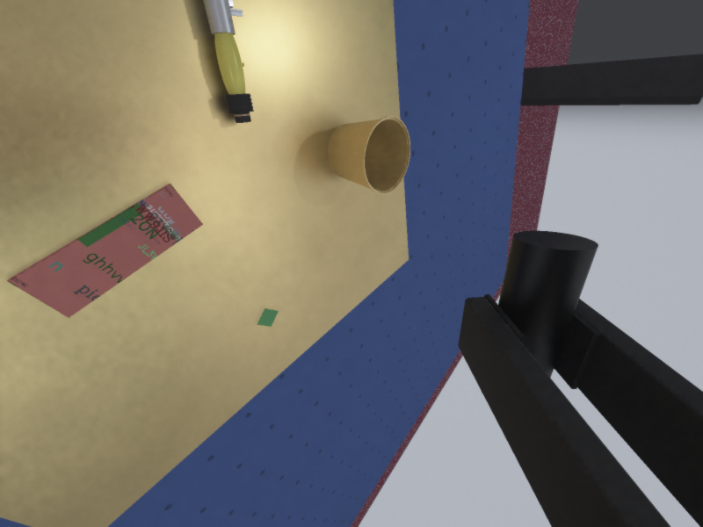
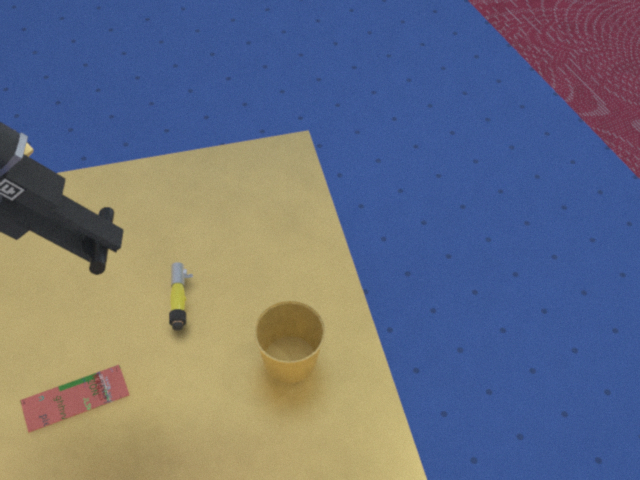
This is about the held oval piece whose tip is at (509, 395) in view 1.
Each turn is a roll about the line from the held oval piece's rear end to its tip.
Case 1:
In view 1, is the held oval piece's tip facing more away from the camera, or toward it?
Away

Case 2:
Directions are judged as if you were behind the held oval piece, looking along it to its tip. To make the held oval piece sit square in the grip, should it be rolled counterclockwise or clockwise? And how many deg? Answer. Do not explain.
Counterclockwise, 24°
